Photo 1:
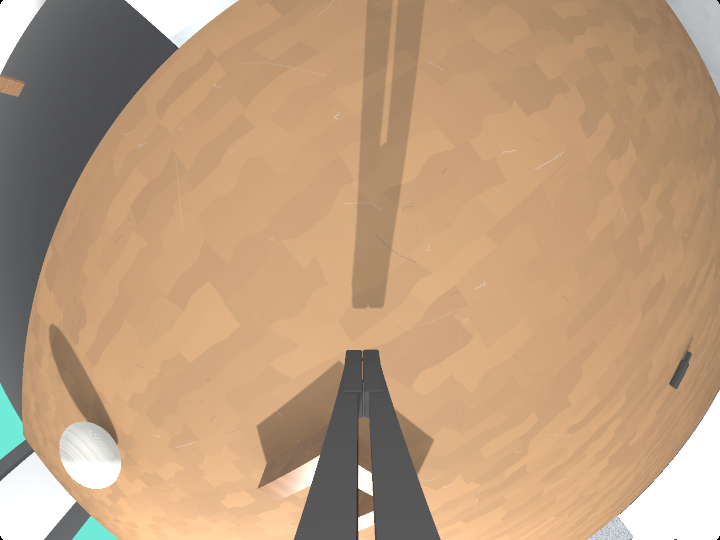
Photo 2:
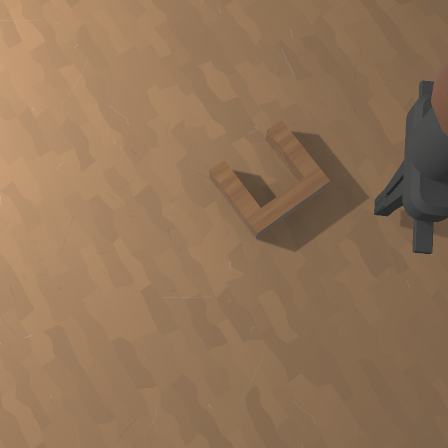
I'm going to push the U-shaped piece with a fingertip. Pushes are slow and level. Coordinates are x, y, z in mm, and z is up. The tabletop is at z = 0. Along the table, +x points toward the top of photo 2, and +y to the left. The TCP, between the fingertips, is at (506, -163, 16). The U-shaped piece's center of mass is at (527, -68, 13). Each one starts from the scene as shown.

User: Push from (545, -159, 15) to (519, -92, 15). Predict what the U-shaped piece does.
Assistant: It slides, and turns clockwise by about 15° (seen from above).

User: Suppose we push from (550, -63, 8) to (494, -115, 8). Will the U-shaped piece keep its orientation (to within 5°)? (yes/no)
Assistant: no

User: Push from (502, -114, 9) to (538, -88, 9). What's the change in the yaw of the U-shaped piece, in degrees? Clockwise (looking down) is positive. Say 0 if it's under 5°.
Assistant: -28

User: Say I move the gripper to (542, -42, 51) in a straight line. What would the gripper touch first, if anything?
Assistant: Nothing

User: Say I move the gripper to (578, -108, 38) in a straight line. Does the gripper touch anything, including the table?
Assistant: No

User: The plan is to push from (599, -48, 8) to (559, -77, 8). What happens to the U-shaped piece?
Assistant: It slides, and turns clockwise by about 20° (seen from above).

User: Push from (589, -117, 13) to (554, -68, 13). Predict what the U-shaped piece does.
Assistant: It slides, and turns counterclockwise by about 15° (seen from above).

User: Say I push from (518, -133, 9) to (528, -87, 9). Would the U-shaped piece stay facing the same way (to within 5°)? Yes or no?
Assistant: No

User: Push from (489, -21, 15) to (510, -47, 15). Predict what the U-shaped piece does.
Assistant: It slides along with almost no turn.

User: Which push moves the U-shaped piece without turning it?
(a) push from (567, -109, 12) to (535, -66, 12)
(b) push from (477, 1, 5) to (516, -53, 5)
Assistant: (b)

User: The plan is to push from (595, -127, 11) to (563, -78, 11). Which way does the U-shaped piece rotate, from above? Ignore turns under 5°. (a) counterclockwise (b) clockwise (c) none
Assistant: a

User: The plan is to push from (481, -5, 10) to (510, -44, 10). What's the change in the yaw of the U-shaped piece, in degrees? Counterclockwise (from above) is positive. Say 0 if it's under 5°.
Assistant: 0

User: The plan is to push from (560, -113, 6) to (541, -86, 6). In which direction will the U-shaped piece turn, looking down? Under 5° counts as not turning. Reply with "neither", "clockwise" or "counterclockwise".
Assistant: neither
